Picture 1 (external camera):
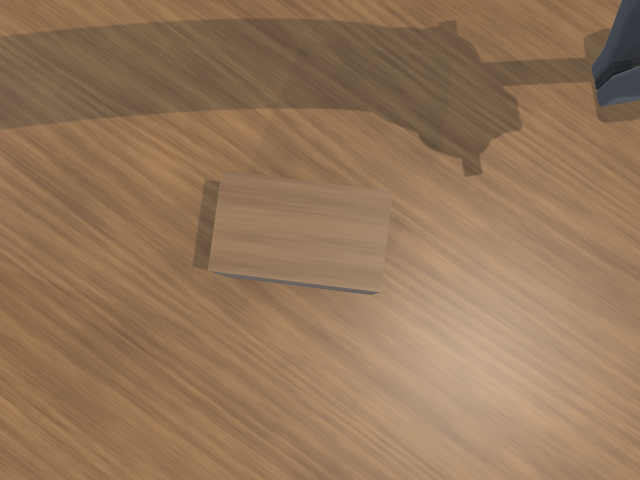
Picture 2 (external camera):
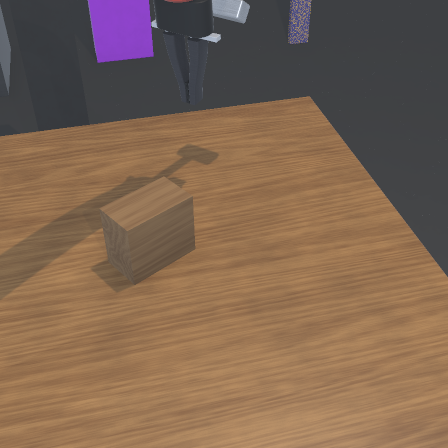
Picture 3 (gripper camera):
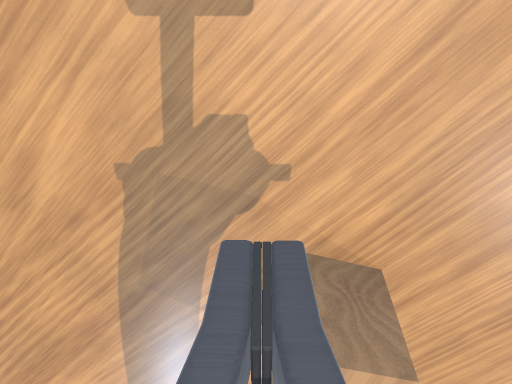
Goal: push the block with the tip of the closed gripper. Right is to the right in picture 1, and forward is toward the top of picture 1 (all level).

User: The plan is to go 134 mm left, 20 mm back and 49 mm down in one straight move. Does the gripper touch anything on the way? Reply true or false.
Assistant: false
